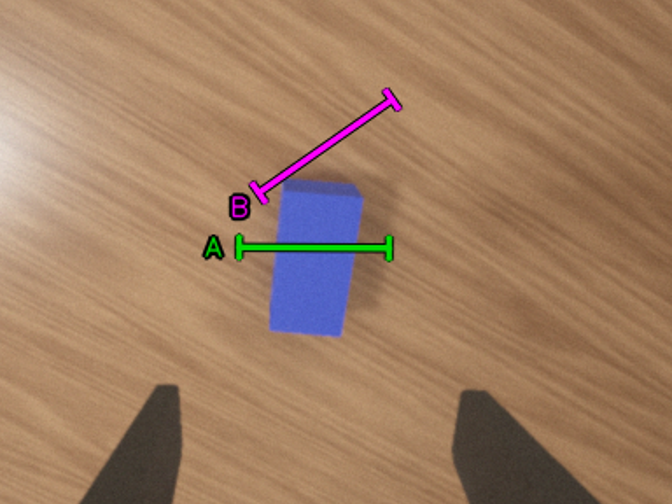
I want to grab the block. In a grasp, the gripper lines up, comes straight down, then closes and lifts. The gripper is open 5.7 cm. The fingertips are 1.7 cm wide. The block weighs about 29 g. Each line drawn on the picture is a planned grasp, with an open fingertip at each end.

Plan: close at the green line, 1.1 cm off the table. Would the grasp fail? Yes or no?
No
